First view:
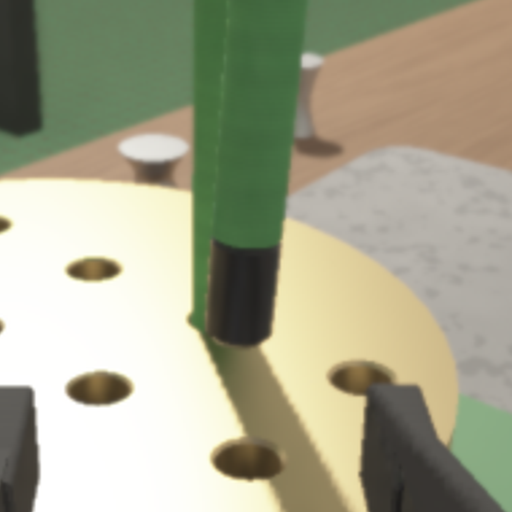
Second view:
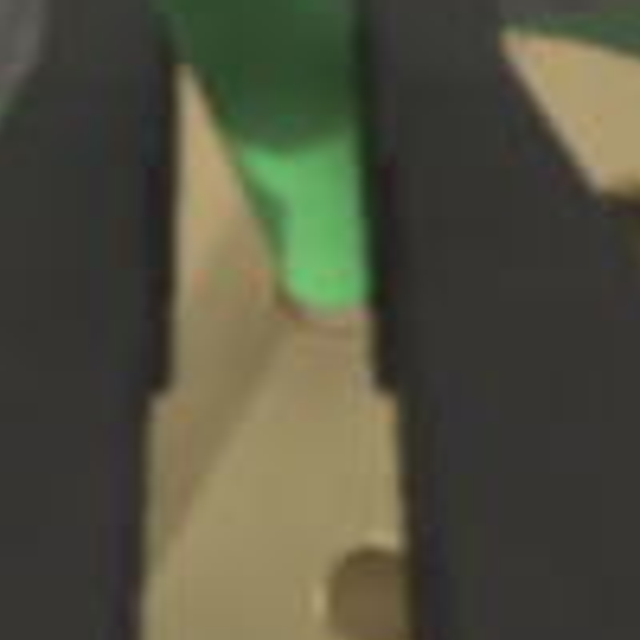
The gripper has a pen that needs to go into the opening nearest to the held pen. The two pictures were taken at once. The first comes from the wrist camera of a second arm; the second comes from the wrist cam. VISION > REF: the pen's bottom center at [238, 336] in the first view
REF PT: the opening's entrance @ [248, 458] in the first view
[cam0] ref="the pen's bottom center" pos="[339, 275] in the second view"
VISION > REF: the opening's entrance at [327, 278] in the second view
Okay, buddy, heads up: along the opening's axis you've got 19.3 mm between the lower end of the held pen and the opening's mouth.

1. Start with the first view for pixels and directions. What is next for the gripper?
Swing the pen's tail end 3° left and 3° toward the camera, pivoting on its bottom. Shift the pen 2 mm right and 1 mm toward the camera. Then push it straight in.
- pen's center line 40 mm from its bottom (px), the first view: [265, 35]
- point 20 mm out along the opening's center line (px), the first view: [253, 337]
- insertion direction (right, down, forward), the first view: [-0.01, 0.82, 0.57]
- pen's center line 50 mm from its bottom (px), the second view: [309, 175]
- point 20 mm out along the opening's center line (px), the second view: [334, 245]
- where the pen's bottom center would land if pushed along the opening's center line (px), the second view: [332, 304]
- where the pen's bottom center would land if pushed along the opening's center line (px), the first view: [234, 452]
